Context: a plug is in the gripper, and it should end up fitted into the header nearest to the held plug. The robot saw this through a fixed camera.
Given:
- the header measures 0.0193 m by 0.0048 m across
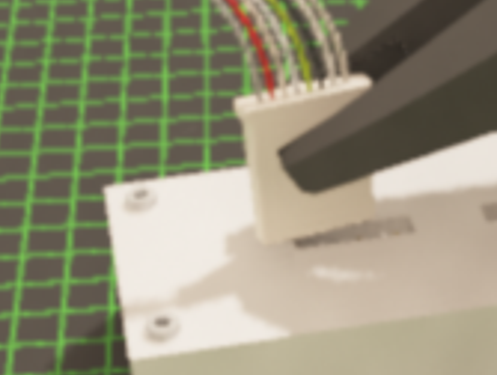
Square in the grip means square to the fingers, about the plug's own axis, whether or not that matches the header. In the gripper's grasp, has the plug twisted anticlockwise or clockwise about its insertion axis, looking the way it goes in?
Anticlockwise

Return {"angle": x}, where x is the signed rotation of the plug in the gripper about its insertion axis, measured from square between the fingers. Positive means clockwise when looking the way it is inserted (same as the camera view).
{"angle": -11.4}

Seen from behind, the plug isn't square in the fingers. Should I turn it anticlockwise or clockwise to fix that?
clockwise

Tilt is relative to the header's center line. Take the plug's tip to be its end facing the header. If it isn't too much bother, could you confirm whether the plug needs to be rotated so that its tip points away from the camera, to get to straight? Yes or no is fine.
Yes

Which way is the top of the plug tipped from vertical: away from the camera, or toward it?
away

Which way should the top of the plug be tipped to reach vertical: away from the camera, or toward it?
toward

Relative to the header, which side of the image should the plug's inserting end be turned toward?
Left

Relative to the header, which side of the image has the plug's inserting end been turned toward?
Right

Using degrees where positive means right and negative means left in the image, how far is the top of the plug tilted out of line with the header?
-1.8°

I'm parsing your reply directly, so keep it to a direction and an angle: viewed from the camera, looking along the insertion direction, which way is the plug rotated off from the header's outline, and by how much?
counterclockwise 11.3°

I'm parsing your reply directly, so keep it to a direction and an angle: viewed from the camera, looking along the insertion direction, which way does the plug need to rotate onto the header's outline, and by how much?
clockwise 11.3°

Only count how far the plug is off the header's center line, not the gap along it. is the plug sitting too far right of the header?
no
